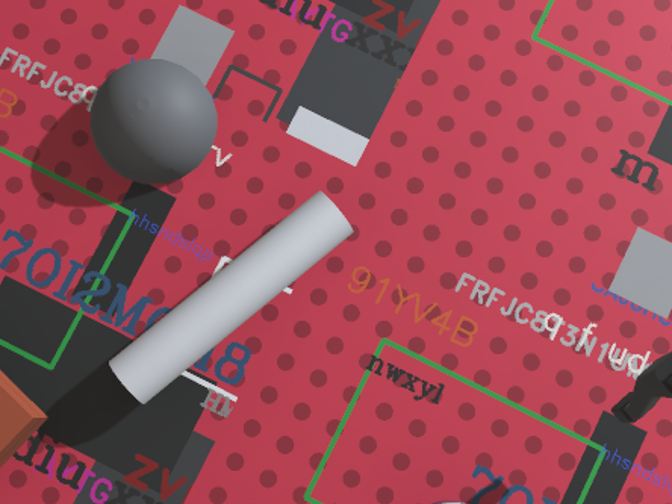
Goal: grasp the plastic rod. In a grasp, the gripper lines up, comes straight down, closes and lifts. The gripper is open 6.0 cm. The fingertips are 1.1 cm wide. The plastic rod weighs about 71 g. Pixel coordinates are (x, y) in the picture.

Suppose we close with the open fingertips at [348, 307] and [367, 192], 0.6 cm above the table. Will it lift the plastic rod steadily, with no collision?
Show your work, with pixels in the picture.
Way in: clear.
The fingers overlap it by 1.5 cm from their tips.
They only catch its edge, so the first finger pushes it aside.
Answer: No.
